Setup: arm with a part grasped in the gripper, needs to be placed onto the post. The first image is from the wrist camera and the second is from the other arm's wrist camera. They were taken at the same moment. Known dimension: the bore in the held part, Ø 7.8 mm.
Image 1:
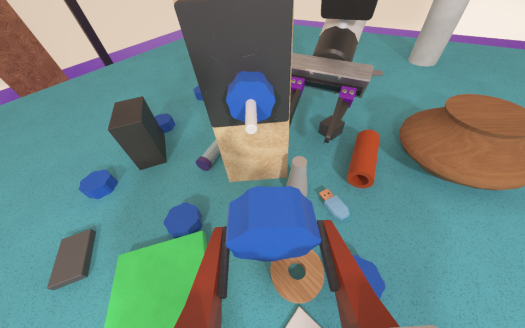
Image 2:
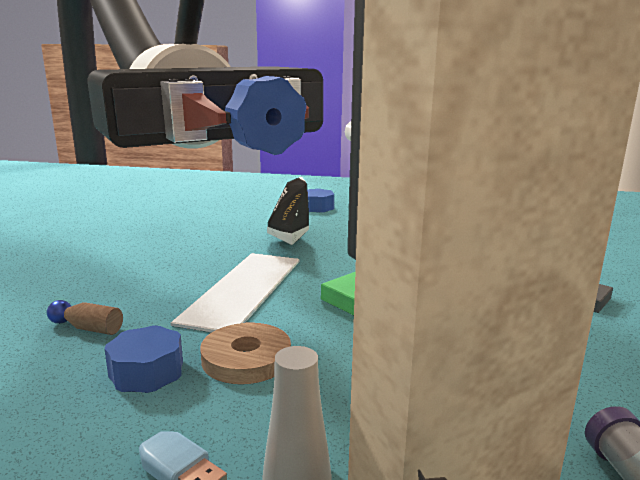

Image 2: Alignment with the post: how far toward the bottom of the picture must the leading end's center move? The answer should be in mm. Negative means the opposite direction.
-1.8
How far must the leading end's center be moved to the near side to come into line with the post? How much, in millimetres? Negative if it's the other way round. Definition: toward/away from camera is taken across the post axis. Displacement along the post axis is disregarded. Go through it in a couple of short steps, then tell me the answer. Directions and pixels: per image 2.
Image 2: leading end at (273, 116), post at (352, 130)
Image 1: leading end at (270, 208), post at (251, 130)
Let g be the gap along the axis, d the offset away from image 2's camera, and s the offset downward in image 2
s ≈ 1.8 mm
In image 2 it looks 35.9 mm out along the axis: 0.55 g - 0.84 d + 0.01 s = 35.9
In image 1 it looks 32.7 mm out along the axis: 0.61 g + 0.27 d + 0.74 s = 32.7
Solving: g = 54.5 mm, d = -7.0 mm
Answer: -7.0
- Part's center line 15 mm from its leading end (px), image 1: (273, 244)
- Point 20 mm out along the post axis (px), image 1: (251, 153)
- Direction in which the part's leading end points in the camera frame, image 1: [-0.05, -0.74, 0.68]
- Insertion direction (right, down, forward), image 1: [-0.05, -0.74, 0.68]
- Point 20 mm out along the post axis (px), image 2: (325, 124)
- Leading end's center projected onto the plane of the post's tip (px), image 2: (334, 131)
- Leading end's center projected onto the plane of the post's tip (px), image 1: (263, 129)
